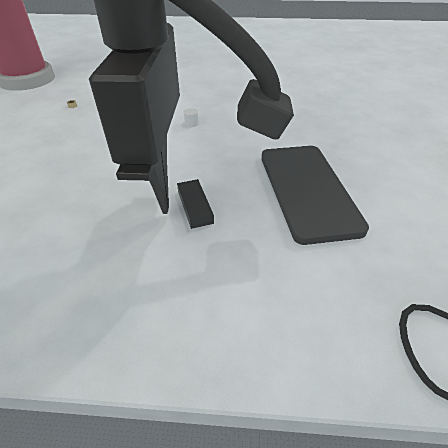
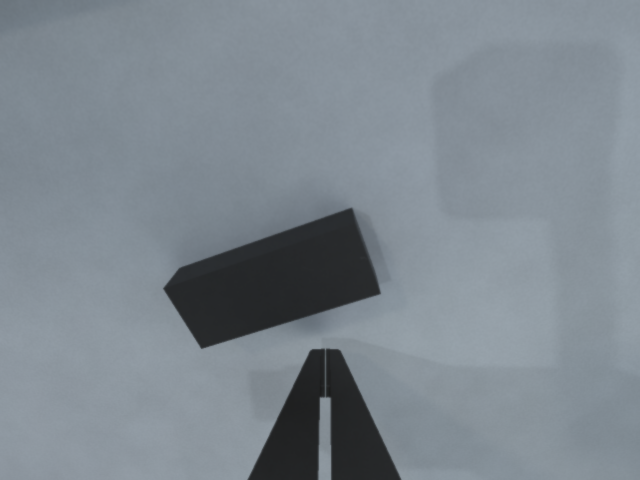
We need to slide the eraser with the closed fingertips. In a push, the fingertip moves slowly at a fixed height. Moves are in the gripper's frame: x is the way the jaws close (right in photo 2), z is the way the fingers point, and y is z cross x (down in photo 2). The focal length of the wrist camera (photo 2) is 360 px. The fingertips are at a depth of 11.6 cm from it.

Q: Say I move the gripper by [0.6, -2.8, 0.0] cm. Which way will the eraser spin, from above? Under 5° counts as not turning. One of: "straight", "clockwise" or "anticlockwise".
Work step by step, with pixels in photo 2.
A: The push goes from [325, 353] to [345, 276].
In photo 2, it goes mostly up.
The center of mass is at [274, 280].
The push's line passes right of the center of mass.
Pushing up, right of the center of mass, turns it counterclockwise.
Answer: anticlockwise
